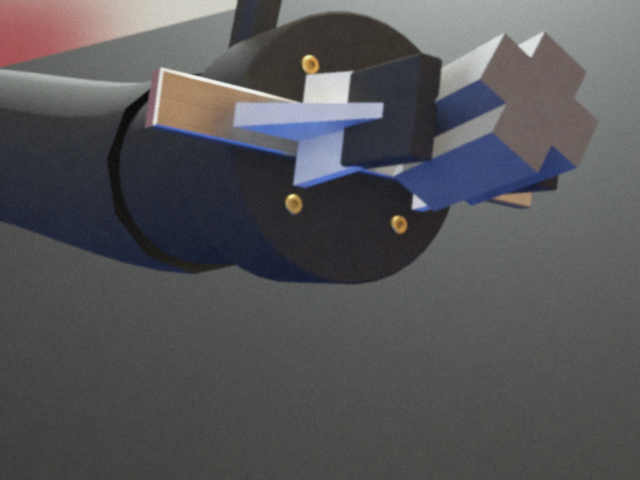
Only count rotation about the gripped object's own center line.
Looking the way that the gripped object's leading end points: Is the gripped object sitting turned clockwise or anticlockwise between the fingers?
Anticlockwise
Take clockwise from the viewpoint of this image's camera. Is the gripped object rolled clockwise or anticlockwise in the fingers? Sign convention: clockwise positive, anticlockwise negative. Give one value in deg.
+30
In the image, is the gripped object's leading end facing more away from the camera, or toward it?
Toward
